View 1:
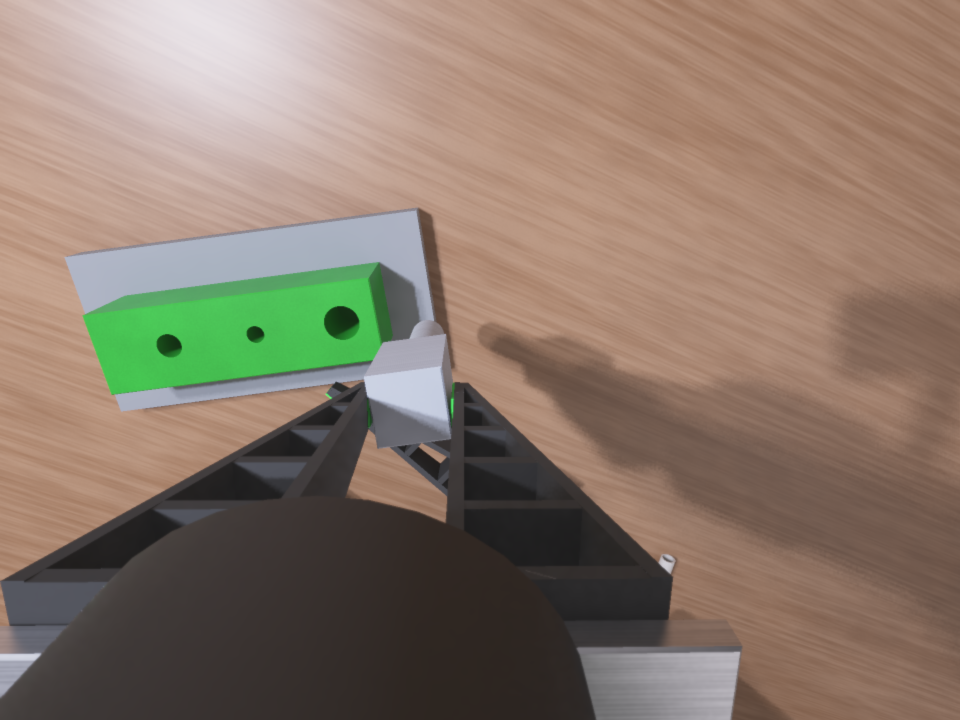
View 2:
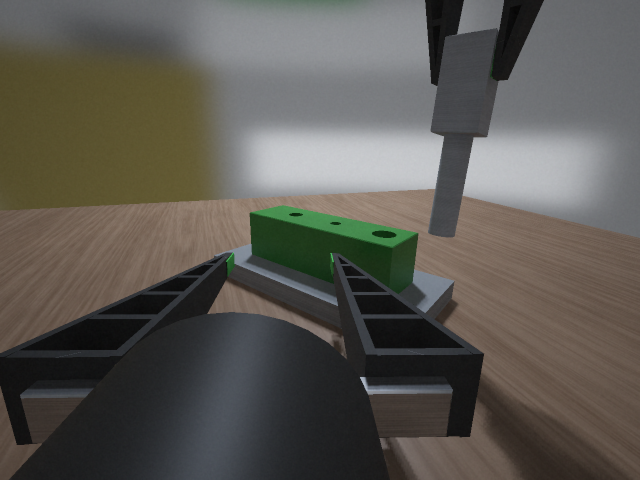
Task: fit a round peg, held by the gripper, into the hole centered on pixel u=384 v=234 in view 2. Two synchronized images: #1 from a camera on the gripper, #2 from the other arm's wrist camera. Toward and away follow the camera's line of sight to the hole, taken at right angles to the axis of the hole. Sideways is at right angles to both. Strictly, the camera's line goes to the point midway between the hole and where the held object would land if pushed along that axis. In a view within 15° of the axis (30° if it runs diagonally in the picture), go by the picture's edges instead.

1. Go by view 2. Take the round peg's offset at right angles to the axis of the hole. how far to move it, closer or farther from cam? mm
farther, 21.9 mm
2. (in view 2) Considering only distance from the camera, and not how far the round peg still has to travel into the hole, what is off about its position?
It is too close to the camera
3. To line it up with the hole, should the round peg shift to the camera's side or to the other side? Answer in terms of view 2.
the other side
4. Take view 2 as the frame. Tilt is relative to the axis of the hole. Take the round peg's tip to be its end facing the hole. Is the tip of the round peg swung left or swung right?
It's swung left.
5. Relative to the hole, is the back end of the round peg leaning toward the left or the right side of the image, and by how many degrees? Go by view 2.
Toward the right side, 2 degrees
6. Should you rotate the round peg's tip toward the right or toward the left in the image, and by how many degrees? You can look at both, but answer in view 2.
Toward the right, 2°
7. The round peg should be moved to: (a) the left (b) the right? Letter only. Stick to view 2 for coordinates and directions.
a
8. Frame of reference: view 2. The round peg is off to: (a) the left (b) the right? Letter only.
b
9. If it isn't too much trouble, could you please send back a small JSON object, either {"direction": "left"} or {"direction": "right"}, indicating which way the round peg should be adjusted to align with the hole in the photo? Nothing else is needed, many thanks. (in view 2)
{"direction": "left"}
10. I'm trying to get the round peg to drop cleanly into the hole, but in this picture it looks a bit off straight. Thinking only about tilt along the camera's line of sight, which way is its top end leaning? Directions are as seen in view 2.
Away from the camera
